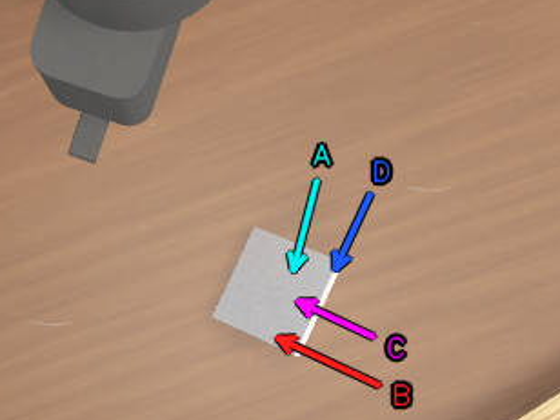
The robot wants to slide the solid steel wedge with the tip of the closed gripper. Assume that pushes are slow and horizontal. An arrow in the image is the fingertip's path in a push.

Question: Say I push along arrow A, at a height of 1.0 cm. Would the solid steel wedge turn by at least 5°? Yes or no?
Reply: No
